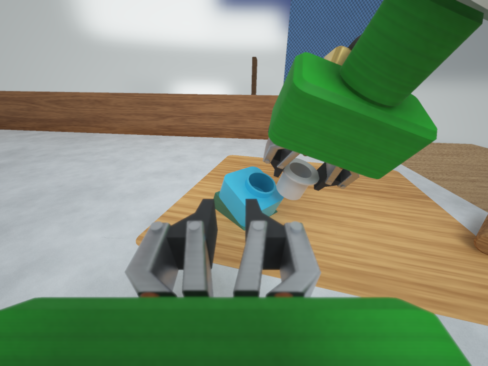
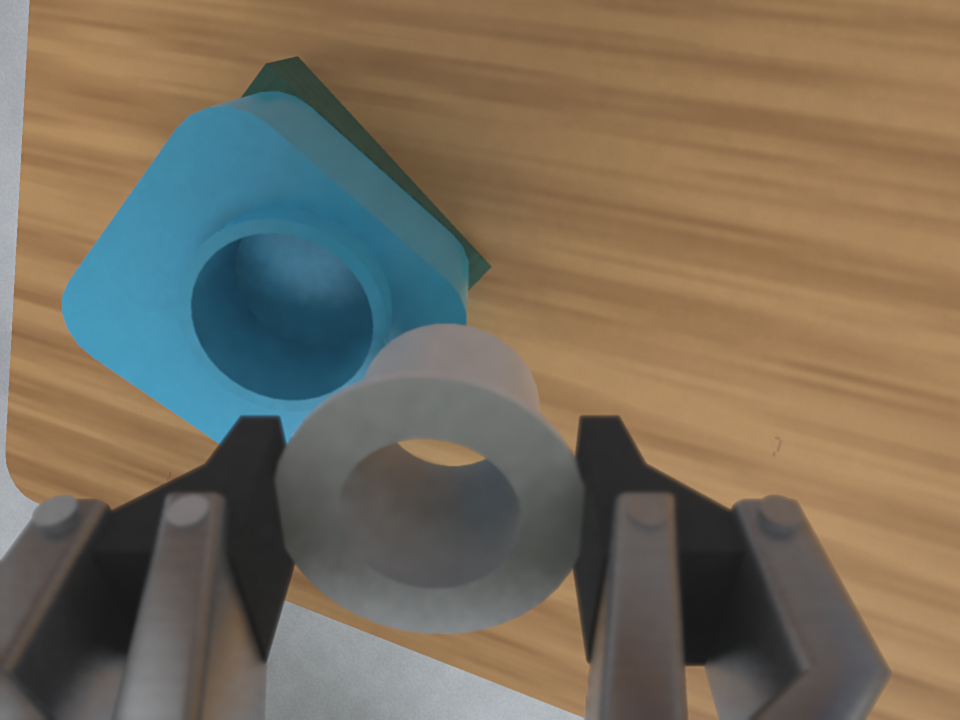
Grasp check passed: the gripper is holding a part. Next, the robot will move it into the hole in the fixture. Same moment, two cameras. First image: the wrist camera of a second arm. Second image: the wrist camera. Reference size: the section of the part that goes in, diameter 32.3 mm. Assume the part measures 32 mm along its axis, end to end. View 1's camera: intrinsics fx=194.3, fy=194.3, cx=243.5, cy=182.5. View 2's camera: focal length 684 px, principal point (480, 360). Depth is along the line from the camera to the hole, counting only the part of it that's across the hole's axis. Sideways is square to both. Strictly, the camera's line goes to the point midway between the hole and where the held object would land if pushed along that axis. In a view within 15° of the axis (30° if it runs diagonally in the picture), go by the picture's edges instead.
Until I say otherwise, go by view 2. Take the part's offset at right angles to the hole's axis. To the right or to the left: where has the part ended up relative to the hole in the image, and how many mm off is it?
To the right, 33.9 mm
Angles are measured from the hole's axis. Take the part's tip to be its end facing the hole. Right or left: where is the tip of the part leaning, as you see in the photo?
right
